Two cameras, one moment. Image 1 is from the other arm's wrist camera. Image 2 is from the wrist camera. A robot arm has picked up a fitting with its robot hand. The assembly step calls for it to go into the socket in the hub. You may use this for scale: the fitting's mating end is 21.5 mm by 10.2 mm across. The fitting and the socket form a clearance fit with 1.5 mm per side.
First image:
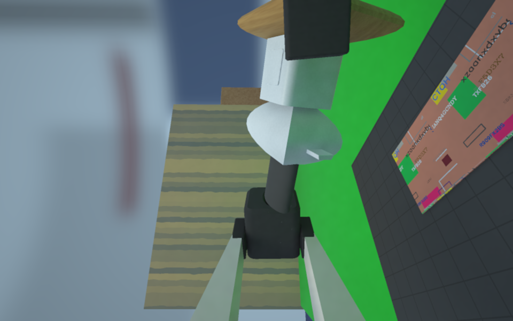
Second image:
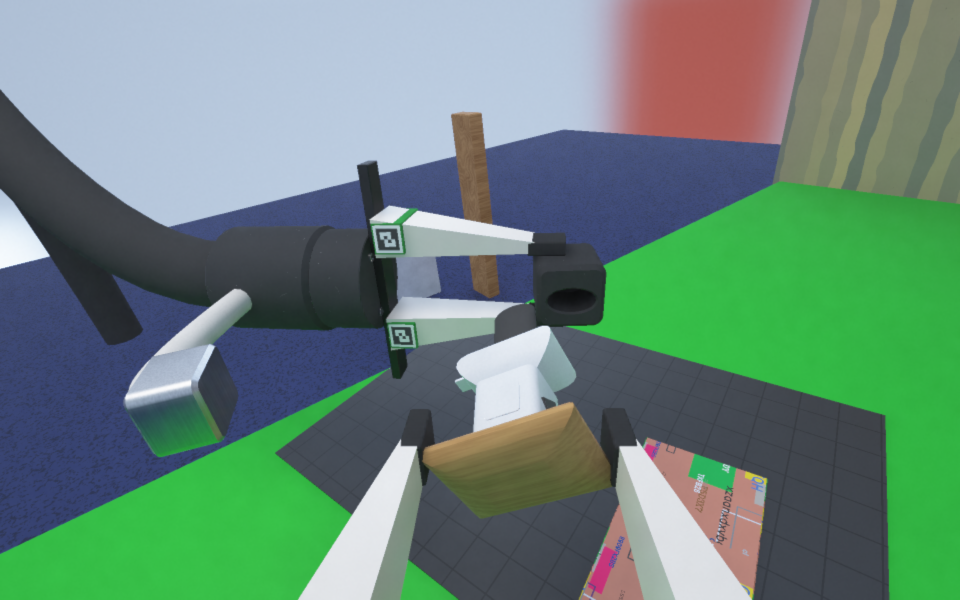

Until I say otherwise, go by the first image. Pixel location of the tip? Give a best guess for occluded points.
[276, 203]
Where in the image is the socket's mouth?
[274, 196]
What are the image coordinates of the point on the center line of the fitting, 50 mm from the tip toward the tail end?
[293, 107]
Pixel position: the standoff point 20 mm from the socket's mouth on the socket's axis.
[273, 167]
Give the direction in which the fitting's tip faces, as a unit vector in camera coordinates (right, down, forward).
[-0.13, 0.94, 0.32]
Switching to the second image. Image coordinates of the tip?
[514, 314]
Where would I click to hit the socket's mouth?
[571, 301]
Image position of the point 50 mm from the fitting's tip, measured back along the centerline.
[517, 390]
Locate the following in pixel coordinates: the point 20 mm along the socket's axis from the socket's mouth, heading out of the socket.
[577, 319]
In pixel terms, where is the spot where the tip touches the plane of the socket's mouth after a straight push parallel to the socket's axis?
[514, 304]
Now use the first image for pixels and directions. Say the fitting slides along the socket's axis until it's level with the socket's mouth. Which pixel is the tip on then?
[277, 221]
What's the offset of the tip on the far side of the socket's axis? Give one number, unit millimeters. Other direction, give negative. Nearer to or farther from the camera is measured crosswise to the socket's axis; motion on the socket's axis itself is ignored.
-29.2
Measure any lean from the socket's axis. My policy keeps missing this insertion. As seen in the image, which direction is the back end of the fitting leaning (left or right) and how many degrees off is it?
Right, 10.3 degrees
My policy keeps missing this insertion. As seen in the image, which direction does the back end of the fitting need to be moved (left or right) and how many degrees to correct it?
Left, 10.3 degrees
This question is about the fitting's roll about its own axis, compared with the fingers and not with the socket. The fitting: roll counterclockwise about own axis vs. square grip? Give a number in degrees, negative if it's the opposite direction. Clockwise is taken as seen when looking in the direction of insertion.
25.3
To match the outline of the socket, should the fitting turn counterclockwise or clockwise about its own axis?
clockwise
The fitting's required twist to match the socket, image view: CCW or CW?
CW
